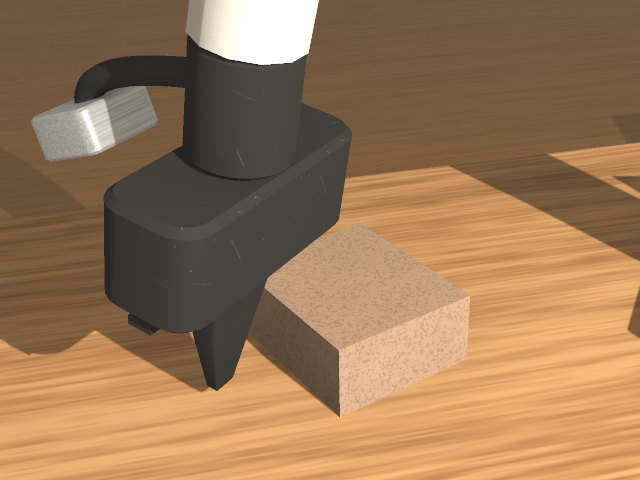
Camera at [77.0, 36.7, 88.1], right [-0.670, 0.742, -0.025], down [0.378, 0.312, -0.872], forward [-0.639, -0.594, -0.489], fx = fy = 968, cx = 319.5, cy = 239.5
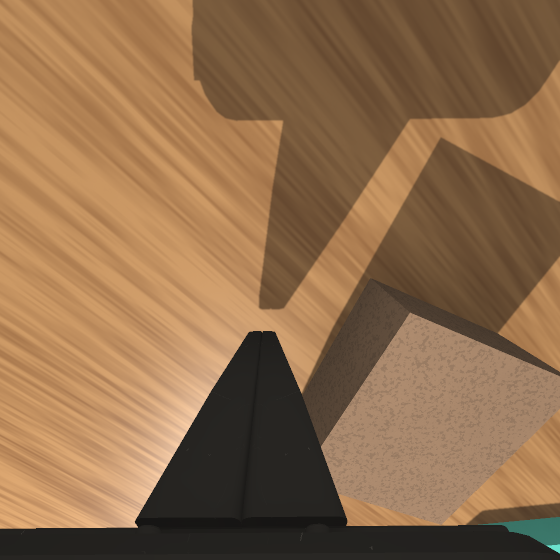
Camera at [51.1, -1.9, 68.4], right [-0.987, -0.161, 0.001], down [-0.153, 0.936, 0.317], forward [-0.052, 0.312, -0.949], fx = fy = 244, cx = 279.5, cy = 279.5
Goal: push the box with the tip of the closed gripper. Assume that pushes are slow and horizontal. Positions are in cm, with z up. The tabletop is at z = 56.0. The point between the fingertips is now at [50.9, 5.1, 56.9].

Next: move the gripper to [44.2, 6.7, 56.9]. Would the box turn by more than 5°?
No

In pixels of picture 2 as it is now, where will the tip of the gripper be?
[374, 376]
